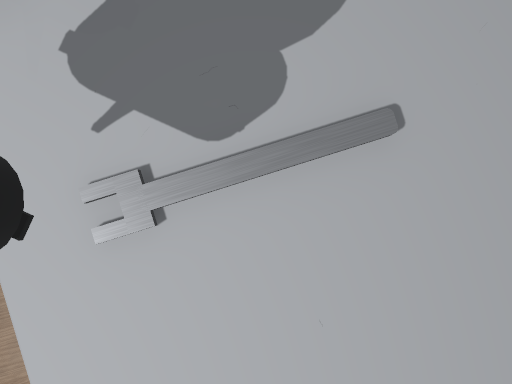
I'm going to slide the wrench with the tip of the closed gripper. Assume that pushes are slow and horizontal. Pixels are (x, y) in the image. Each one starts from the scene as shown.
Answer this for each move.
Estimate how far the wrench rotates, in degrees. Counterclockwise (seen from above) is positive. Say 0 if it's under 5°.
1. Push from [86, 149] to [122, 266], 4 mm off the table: 25
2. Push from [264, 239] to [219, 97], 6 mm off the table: 32
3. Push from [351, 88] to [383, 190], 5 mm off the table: -21
